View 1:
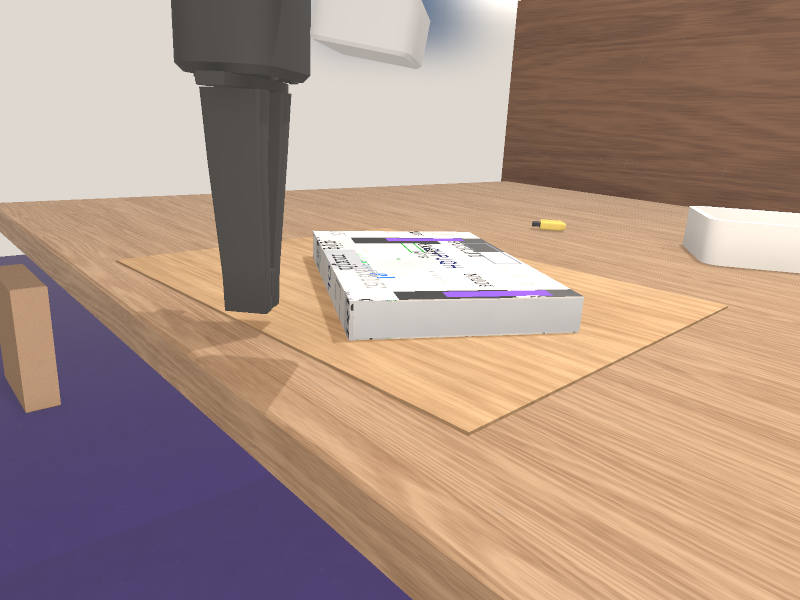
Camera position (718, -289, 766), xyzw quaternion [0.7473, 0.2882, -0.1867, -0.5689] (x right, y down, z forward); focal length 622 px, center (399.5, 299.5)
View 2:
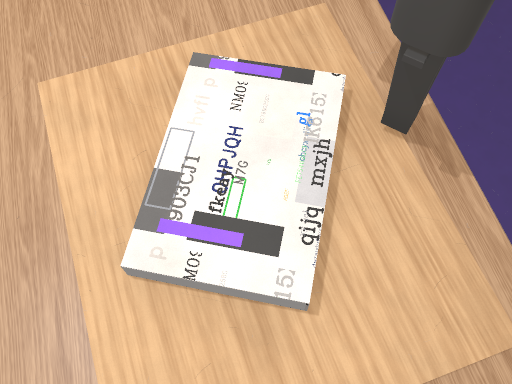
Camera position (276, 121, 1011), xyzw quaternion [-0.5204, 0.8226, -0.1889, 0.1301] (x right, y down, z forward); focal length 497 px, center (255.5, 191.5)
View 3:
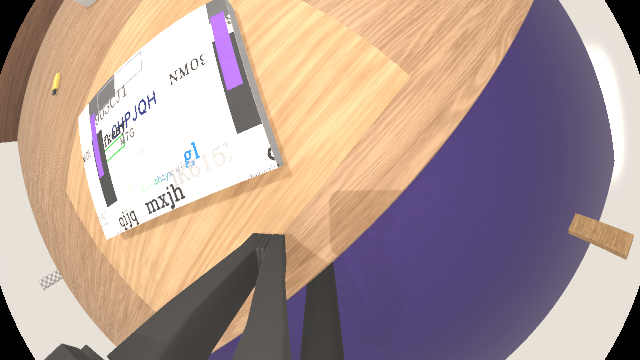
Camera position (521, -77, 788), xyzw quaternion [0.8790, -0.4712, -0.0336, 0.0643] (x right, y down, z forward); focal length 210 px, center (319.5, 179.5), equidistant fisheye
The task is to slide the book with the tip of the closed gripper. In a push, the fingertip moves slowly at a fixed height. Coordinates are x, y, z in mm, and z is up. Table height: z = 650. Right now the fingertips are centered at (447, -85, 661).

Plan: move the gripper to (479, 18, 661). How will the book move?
It slides, and turns counterclockwise by about 15° (seen from above).

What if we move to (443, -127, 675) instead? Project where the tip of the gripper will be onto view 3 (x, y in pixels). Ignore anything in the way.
(317, 293)
